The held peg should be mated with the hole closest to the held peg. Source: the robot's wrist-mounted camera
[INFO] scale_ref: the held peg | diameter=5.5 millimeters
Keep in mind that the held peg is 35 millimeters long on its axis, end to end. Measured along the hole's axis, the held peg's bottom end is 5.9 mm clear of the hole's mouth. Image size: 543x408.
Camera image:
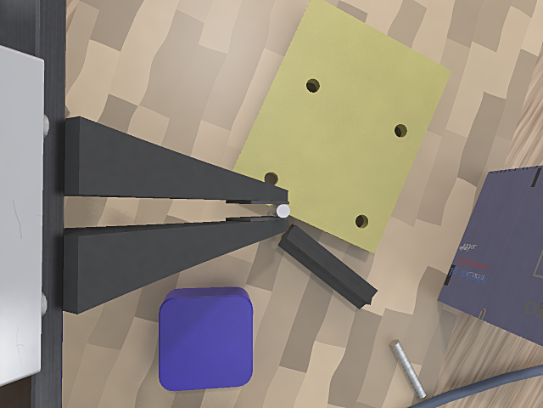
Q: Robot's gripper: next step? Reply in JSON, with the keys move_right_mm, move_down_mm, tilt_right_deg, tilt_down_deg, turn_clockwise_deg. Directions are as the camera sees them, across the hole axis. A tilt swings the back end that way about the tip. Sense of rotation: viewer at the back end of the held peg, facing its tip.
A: {"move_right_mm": -0.1, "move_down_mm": -15.7, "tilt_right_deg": 2, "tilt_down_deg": 0, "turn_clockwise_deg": 0}
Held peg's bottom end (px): (273, 209)
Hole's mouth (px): (271, 179)
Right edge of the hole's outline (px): (278, 179)
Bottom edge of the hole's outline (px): (271, 186)
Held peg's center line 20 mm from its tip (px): (278, 210)
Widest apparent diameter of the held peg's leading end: 11 px
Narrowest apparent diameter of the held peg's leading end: 11 px
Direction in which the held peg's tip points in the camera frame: [-0.11, 0.00, 0.99]
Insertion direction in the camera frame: [-0.15, 0.00, 0.99]
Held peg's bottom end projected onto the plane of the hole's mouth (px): (271, 209)
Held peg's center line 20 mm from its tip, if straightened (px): (280, 210)
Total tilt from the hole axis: 2 degrees
